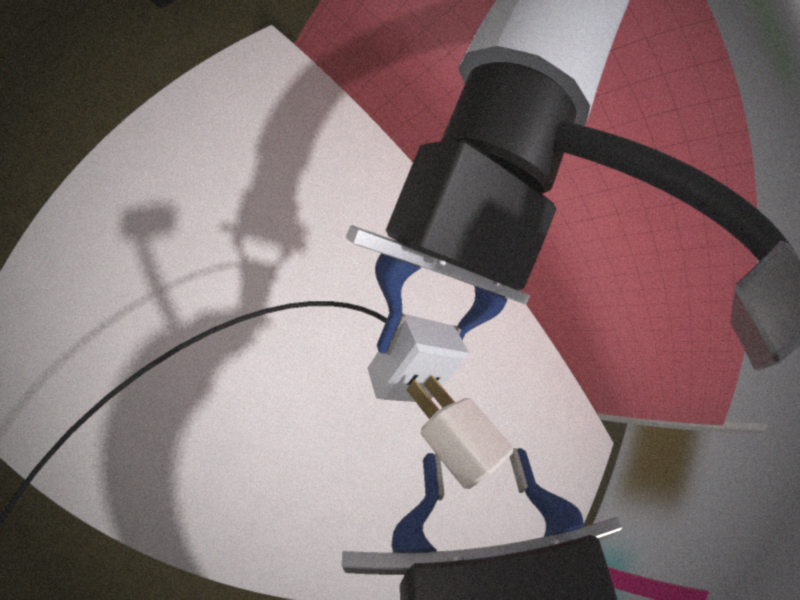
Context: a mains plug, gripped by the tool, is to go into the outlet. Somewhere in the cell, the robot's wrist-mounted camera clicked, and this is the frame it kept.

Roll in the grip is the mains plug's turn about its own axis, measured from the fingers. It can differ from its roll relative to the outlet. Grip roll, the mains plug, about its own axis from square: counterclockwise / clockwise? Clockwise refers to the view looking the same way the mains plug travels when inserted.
clockwise
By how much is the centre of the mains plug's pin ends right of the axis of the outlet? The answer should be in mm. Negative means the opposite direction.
-2.0
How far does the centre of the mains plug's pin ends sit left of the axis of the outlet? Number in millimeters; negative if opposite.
2.0
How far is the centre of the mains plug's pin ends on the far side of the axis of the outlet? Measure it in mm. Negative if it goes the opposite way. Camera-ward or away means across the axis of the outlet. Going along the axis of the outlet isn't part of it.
-5.1
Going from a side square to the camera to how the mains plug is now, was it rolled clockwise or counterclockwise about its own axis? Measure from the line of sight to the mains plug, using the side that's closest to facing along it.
counterclockwise
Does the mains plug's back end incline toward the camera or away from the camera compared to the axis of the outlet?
away
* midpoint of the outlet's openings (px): (423, 381)
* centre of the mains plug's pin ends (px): (419, 381)
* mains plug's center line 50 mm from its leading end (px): (491, 469)
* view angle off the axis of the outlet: 56.9°
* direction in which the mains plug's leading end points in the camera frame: [-0.57, -0.65, 0.51]
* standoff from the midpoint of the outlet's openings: 2.7 mm
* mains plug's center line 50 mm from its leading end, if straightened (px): (462, 483)
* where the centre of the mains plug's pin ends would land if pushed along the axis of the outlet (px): (417, 377)
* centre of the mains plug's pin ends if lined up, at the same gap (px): (425, 385)
